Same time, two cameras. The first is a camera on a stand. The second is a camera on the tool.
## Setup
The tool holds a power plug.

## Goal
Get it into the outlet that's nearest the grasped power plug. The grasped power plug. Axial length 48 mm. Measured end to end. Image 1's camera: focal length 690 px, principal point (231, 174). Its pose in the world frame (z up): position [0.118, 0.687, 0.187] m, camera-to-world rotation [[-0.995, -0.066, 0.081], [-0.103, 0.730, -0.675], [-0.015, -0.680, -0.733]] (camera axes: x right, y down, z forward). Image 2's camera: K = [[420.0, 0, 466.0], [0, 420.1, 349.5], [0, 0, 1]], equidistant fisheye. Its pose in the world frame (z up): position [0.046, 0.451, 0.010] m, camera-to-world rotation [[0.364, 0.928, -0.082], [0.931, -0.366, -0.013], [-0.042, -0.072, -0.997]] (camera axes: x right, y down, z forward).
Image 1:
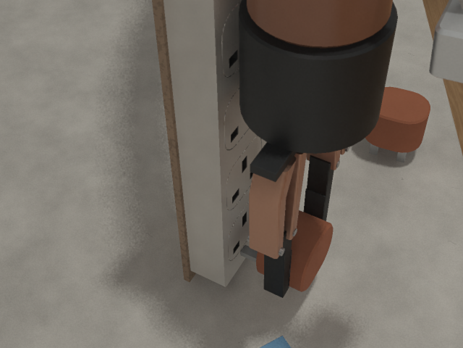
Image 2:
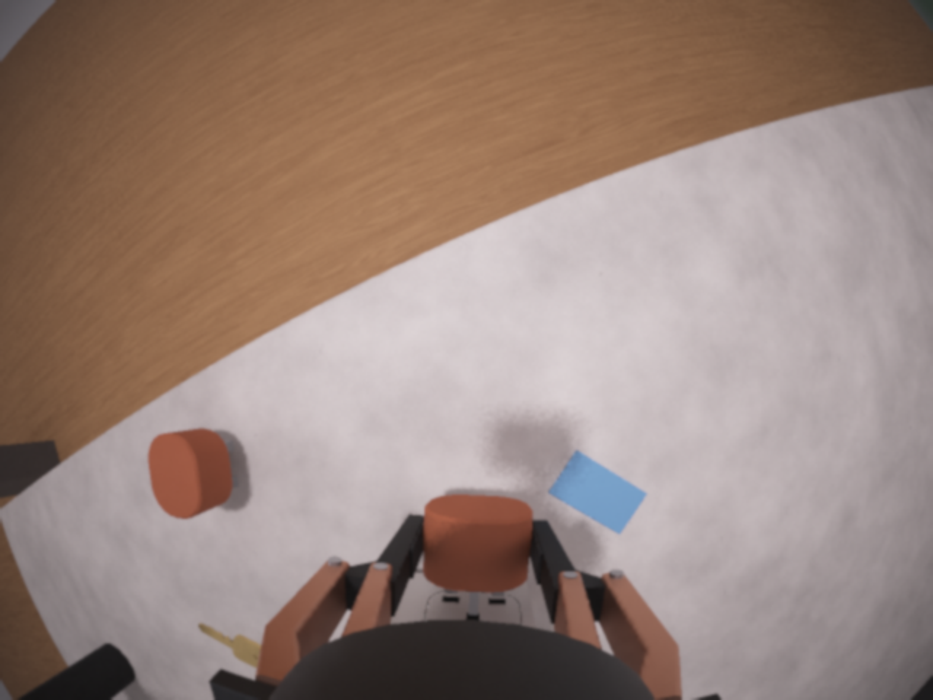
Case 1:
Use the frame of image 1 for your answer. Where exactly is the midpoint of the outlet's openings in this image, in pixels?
(244, 226)

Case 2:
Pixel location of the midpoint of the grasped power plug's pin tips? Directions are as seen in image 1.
(250, 228)

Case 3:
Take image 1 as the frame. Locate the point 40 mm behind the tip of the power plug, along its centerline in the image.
(306, 253)

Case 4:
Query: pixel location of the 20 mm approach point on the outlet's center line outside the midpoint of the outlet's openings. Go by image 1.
(271, 238)

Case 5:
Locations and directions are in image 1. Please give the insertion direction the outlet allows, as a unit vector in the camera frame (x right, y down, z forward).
[-0.87, -0.35, 0.35]

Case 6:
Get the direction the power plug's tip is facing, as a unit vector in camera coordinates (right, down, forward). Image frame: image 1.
[-0.87, -0.35, 0.35]

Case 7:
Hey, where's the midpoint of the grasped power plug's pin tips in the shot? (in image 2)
(473, 602)

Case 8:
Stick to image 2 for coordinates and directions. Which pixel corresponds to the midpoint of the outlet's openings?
(473, 610)

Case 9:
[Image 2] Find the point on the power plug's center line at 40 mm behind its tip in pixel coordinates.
(477, 524)

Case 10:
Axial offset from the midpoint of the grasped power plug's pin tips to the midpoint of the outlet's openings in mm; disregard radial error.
4.4 mm

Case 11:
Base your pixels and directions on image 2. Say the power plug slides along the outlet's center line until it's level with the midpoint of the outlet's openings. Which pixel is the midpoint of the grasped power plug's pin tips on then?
(473, 610)

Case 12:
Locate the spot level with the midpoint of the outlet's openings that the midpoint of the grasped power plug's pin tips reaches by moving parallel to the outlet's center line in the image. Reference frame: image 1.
(244, 226)

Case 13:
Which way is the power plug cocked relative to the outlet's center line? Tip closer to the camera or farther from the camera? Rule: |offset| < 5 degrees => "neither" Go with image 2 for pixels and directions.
neither
